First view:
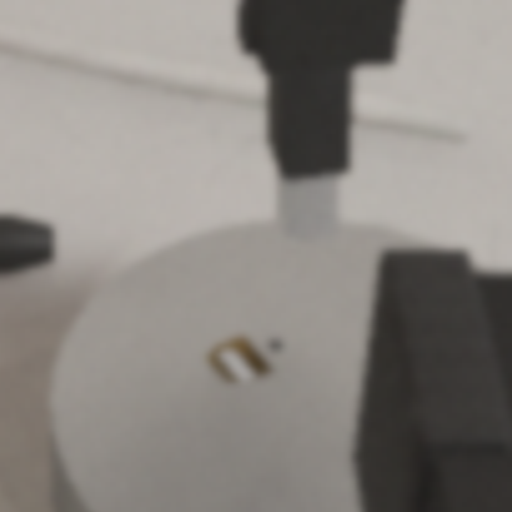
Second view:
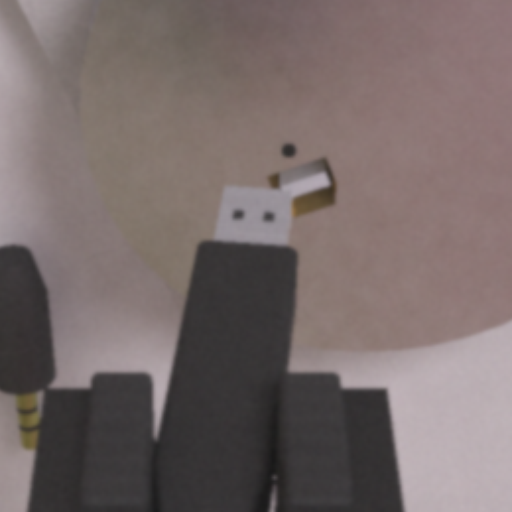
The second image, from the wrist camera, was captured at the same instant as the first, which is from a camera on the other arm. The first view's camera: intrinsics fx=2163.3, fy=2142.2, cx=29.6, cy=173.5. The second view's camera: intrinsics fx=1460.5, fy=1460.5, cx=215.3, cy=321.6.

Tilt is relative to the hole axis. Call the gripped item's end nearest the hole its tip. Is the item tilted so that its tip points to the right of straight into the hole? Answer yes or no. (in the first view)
yes
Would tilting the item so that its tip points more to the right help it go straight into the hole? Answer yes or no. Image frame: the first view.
no
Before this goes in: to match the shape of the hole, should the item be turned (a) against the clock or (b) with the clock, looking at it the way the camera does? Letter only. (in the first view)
a
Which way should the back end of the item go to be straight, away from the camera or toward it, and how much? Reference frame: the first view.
Toward the camera, 6 degrees.
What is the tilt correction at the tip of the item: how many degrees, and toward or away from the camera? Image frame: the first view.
6° away from the camera
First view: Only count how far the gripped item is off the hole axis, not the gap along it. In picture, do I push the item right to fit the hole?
No
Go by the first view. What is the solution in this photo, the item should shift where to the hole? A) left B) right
A
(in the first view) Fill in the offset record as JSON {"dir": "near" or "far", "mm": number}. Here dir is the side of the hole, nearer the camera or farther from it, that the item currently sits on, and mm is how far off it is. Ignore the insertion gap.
{"dir": "far", "mm": 9.4}
